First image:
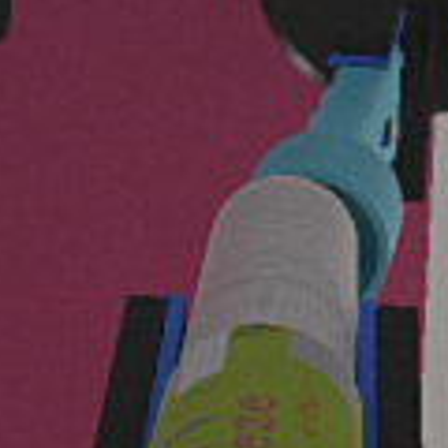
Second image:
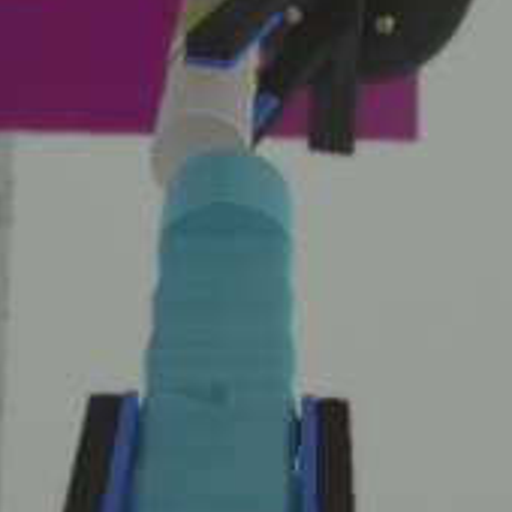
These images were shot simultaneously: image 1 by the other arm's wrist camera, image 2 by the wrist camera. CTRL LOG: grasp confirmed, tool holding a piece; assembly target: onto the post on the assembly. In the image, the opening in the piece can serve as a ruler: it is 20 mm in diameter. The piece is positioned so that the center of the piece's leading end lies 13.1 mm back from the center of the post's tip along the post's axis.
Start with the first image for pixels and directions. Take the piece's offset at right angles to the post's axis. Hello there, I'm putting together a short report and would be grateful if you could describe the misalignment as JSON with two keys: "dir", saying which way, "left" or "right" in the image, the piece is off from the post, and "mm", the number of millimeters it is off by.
{"dir": "right", "mm": 2.9}
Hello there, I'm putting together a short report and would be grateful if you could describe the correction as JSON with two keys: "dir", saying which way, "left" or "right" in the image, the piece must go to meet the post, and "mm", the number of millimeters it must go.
{"dir": "left", "mm": 2.9}
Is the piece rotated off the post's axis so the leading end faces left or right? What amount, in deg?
7° left
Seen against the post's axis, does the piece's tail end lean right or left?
right
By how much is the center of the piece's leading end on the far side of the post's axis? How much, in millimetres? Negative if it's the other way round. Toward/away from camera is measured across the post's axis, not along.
5.5
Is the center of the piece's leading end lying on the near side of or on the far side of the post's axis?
far side
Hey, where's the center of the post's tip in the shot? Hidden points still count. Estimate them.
(283, 245)
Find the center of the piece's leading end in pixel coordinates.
(305, 249)
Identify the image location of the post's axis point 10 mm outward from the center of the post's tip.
(287, 217)
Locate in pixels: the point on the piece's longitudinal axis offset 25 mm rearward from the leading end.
(332, 190)
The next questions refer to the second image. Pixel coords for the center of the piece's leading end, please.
(227, 203)
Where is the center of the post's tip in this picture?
(200, 160)
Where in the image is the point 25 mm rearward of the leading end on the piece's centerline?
(224, 286)
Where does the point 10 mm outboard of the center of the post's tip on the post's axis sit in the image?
(196, 182)
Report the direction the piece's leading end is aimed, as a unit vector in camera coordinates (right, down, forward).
[-0.05, -0.44, 0.90]
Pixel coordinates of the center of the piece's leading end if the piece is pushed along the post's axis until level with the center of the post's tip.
(230, 173)
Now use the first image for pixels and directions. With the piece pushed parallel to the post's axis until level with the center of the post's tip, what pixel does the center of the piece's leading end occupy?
(302, 288)
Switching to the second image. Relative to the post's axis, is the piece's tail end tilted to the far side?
yes
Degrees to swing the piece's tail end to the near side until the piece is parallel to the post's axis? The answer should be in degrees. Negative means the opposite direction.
7
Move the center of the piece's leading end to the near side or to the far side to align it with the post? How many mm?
2.1 mm to the near side
